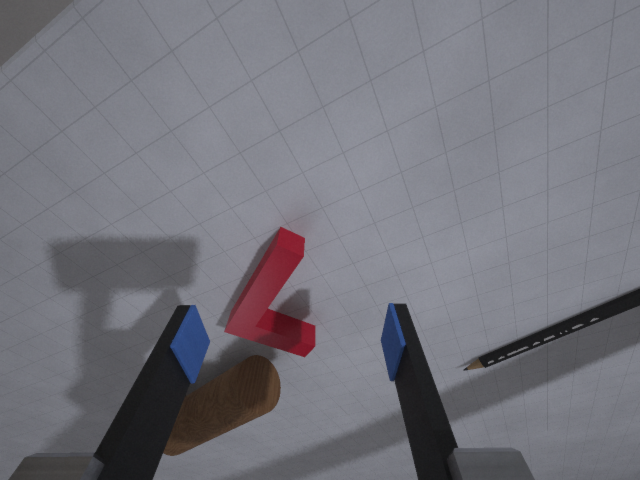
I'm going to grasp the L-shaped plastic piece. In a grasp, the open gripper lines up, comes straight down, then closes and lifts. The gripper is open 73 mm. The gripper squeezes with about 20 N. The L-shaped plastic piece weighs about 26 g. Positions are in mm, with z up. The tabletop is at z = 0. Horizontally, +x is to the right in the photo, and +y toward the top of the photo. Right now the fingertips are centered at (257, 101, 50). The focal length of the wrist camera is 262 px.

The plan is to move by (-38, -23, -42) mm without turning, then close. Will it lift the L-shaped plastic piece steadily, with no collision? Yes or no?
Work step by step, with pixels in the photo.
Open fingertips: (174, 289) and (299, 288)
Their height above the table: 8 mm
Way in: clear.
The fingers overlap it by 9 mm from their tips.
Width at the pads: 20 mm
Once gripped, the pads press on it head-on.
Weight: about 26 g
Center of mass: (269, 305), 14 mm horizontally from the middle of where it's gripped
The pads can hold that.
Answer: Yes
